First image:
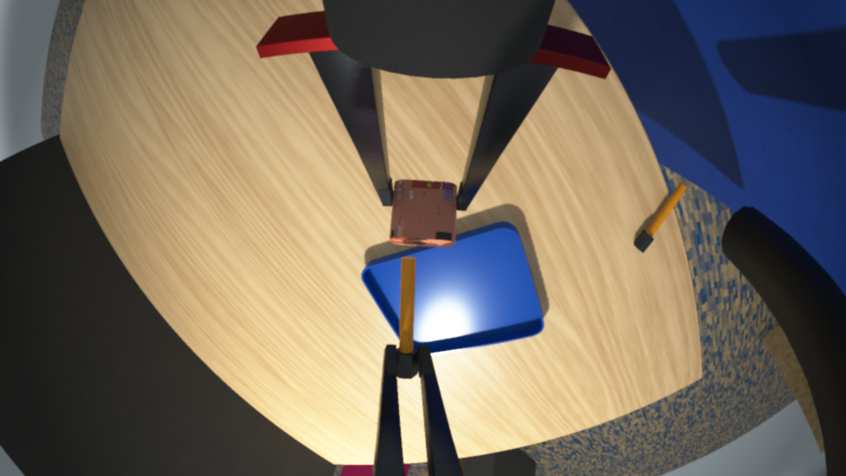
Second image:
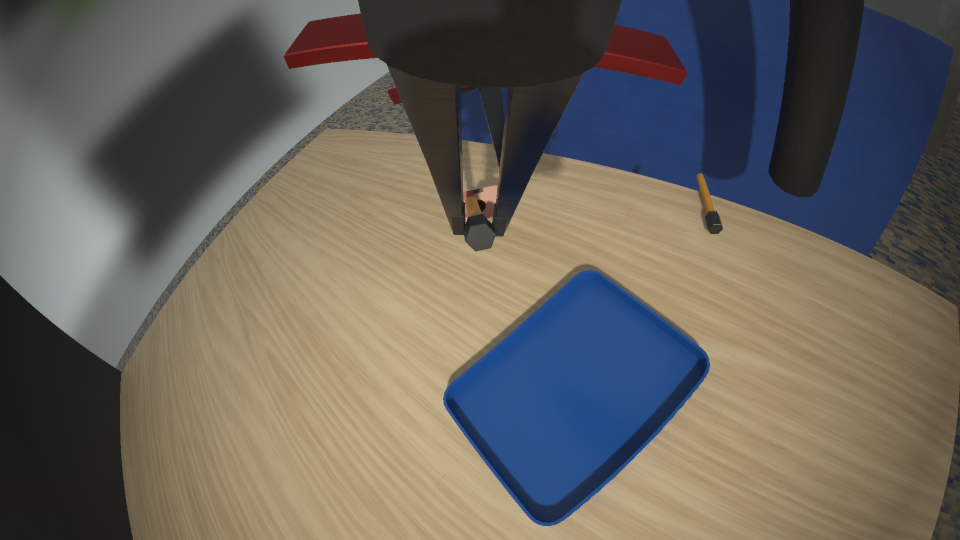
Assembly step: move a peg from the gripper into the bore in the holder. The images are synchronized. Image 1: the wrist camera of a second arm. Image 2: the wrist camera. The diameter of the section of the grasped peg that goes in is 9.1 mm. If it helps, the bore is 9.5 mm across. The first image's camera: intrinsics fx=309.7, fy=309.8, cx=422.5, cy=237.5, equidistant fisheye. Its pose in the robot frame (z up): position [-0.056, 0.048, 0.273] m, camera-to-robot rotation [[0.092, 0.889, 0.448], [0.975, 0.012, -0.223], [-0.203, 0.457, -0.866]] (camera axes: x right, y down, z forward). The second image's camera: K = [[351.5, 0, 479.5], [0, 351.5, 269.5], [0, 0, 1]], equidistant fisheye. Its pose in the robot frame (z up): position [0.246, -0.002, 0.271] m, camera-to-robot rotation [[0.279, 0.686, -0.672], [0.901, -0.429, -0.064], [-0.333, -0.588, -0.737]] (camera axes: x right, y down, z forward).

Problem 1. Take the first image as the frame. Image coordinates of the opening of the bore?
(419, 243)
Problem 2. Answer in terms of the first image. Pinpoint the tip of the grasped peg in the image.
(408, 257)
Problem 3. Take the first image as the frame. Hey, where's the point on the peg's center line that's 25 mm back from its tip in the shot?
(407, 297)
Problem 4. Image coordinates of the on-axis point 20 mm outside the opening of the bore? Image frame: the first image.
(417, 274)
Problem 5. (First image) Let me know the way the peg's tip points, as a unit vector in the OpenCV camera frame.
[0.04, -1.00, -0.07]
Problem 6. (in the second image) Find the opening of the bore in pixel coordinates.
(479, 205)
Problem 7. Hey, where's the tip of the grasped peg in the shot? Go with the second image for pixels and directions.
(471, 202)
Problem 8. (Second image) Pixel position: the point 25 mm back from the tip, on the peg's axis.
(473, 210)
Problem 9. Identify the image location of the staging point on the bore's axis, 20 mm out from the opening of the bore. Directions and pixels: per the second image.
(479, 205)
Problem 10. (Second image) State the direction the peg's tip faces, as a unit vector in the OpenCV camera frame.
[-0.08, -0.41, 0.91]
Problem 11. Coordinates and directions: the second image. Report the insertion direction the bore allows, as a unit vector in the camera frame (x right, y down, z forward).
[0.00, -0.15, 0.99]
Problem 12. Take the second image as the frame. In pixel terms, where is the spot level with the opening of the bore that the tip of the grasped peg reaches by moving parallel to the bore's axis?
(471, 202)
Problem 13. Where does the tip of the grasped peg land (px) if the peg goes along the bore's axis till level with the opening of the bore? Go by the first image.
(409, 241)
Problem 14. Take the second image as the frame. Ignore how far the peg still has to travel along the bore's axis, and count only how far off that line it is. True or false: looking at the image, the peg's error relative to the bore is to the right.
False
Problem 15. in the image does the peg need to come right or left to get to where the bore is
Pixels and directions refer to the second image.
right
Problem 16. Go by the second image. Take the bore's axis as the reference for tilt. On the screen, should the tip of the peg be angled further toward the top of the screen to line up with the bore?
No
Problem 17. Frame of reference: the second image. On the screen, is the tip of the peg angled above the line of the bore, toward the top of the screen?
Yes
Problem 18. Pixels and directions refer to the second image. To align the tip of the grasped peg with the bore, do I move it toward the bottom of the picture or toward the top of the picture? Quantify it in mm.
2 mm down
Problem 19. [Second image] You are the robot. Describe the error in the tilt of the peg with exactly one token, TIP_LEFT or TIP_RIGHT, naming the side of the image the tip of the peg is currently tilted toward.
TIP_LEFT
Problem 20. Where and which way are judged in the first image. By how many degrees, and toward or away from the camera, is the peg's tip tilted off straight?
15.9 degrees, toward the camera.
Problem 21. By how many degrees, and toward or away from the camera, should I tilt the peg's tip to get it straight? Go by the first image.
15.9 degrees, away from the camera.
